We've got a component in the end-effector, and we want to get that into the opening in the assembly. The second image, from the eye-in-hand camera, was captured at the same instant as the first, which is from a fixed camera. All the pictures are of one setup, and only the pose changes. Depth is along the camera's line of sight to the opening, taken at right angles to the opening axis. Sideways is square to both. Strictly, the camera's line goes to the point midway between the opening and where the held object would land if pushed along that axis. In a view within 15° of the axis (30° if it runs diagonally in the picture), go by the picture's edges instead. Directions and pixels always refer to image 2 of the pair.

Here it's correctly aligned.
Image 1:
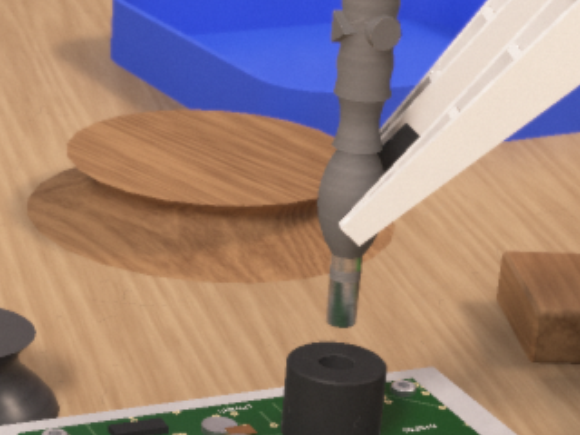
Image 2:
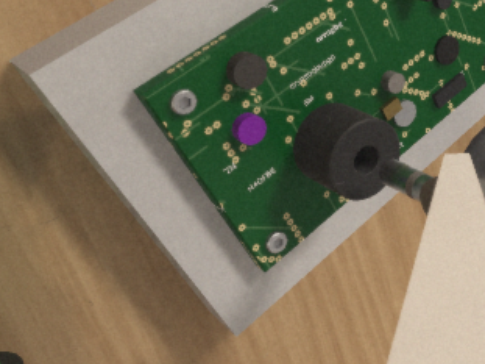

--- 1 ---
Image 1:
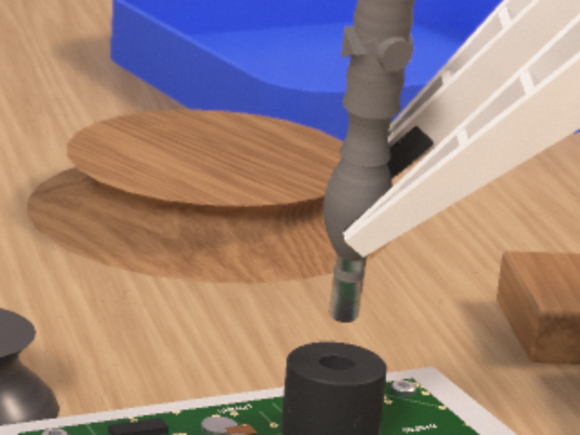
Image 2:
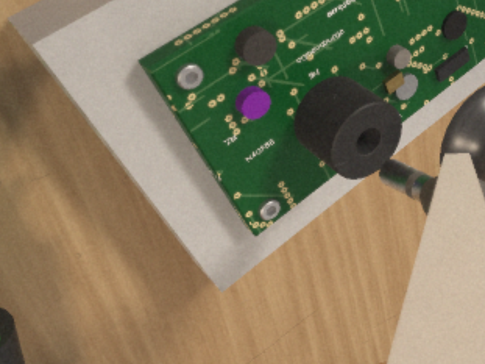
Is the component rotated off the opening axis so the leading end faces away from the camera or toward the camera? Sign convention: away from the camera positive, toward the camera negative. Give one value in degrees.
8.0
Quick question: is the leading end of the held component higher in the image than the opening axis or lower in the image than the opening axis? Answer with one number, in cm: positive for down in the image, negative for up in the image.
0.25
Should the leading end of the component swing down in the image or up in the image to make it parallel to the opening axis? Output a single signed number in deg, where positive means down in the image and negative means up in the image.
-6.9
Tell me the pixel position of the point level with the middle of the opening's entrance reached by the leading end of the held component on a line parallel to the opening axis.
(365, 153)

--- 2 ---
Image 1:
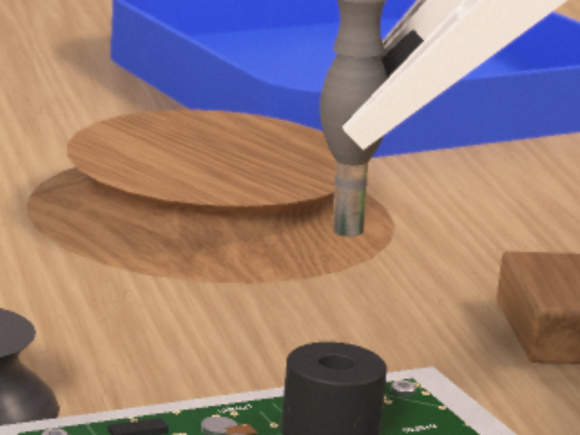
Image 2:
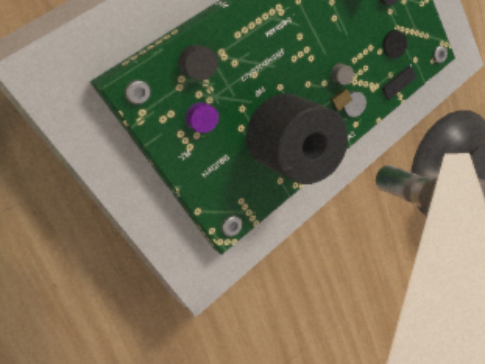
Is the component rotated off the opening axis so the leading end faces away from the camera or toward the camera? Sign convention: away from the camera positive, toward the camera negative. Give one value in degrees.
-0.7
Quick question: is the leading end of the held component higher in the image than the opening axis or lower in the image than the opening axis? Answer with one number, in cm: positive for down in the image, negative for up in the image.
-0.02
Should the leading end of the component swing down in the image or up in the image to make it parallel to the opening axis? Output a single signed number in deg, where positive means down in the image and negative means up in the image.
-2.6
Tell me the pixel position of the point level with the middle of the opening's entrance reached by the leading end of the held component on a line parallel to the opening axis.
(316, 145)

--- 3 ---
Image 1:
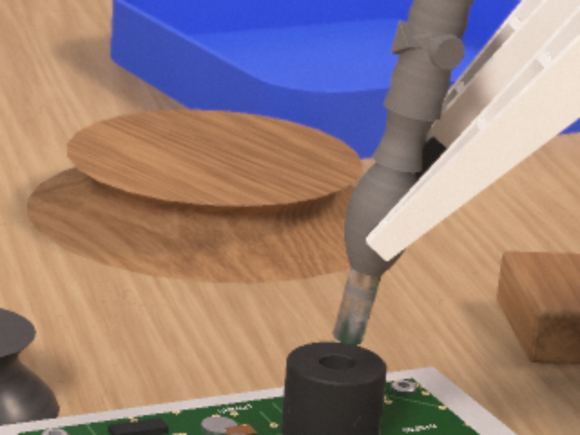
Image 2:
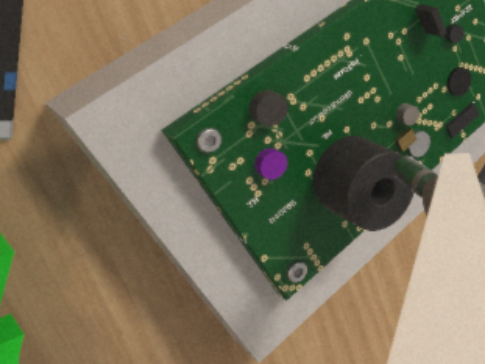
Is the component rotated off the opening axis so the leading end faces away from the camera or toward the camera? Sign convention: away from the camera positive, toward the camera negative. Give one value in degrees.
7.4
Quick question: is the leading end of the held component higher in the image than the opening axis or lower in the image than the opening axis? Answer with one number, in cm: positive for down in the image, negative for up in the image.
-0.67
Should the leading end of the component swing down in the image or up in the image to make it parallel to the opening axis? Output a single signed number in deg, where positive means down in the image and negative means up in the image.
6.2
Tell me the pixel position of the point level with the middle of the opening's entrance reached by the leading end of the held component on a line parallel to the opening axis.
(379, 156)

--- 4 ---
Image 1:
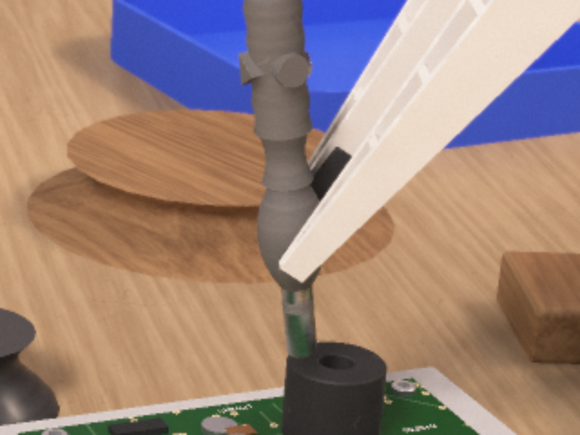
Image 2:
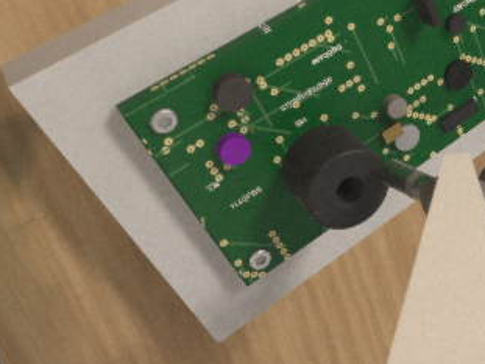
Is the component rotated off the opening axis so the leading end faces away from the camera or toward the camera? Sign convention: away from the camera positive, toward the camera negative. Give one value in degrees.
-2.3
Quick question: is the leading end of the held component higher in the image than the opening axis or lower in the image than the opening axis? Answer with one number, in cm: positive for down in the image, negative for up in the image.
-0.85
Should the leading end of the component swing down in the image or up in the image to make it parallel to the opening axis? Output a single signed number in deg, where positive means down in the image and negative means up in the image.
-9.7
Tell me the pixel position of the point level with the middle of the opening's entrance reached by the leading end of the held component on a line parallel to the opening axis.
(380, 163)
